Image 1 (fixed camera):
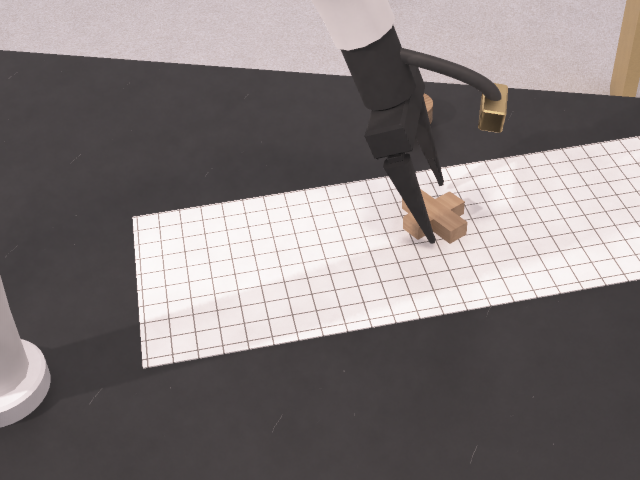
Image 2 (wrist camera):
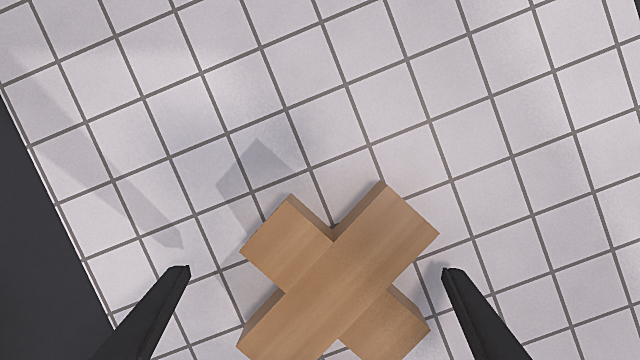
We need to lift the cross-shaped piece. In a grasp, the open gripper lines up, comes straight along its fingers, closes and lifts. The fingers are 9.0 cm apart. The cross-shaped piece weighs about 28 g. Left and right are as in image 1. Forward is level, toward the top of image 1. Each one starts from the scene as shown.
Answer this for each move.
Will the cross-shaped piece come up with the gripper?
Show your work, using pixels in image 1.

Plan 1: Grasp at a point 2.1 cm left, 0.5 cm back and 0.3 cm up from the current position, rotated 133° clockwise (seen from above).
Open fingertips: (391, 193) and (447, 235)
Their height above the table: 1.0 cm
Way in: a finger hits the cross-shaped piece at (451, 229).
Answer: No

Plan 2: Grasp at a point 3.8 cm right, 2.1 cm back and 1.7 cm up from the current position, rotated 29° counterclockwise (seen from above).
Open fingertips: (459, 186) and (496, 238)
Their height above the table: 2.4 cm
Way in: clear.
Between the pads: nothing. They close 1.8 cm to the side of it.
Answer: No
